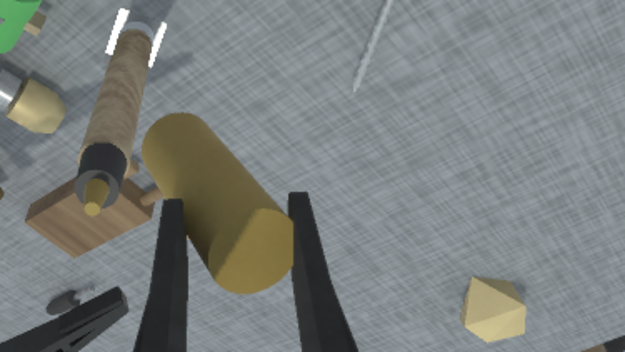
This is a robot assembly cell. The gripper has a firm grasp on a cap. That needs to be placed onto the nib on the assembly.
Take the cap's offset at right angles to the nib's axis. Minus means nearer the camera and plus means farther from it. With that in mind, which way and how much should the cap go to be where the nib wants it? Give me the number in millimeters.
+21.1 mm
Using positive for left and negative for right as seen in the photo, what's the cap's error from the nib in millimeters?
-16.9 mm
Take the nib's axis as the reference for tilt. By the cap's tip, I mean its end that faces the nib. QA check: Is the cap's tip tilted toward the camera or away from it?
The tip is tilted 6° away from the camera.
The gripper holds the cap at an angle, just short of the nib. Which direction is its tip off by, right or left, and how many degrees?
Left, 17 degrees
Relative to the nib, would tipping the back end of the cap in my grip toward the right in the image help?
No
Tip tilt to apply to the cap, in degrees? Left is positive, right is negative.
-17°
